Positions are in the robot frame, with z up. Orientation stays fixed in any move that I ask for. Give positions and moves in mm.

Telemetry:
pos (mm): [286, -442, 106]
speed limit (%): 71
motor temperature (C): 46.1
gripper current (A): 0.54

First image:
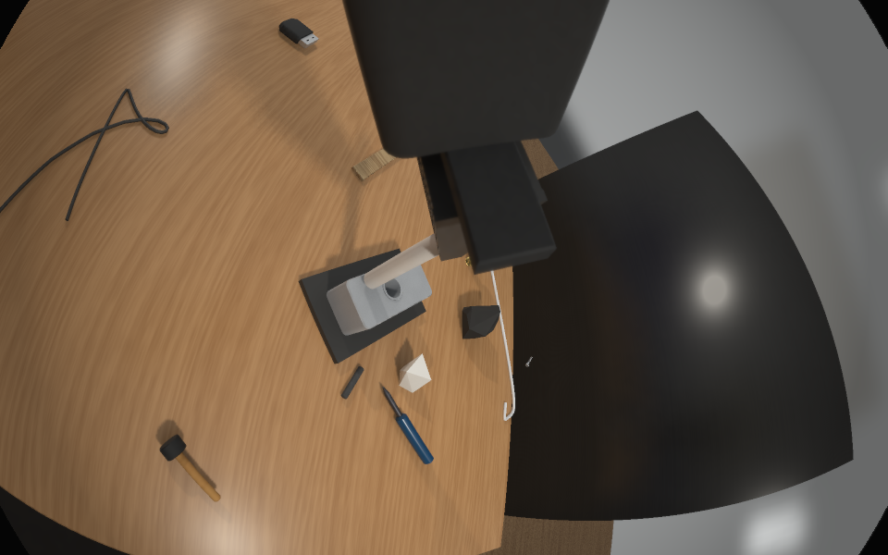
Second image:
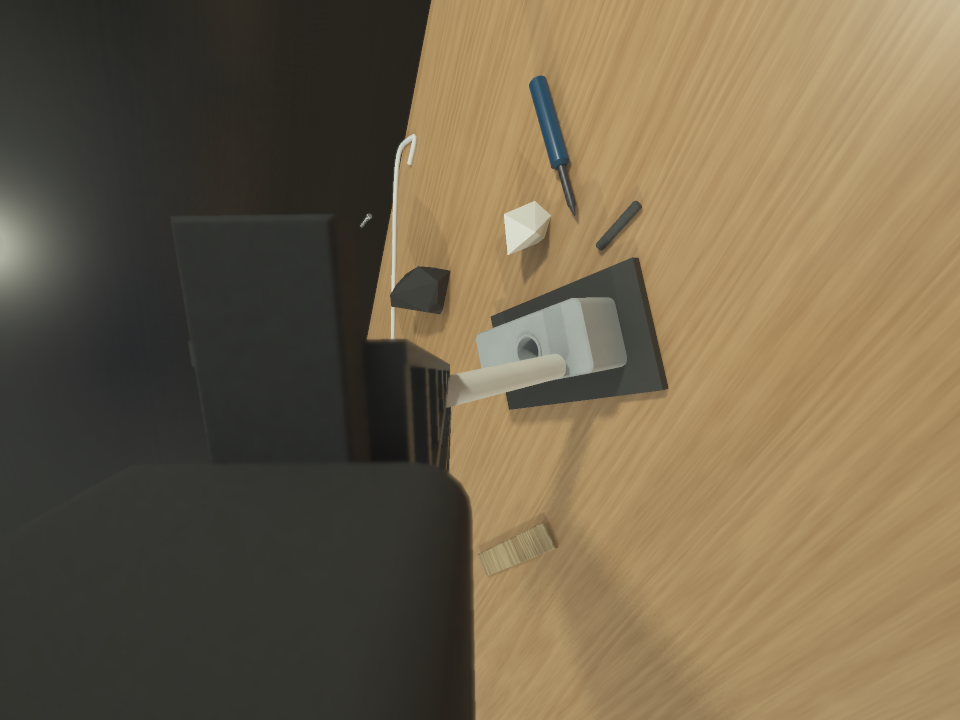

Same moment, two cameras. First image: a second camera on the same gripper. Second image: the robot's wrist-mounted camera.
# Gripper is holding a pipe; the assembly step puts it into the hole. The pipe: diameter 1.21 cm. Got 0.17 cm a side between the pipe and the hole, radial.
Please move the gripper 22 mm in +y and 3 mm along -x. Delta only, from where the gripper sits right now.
[-3, 22, 0]
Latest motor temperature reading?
46.1 C
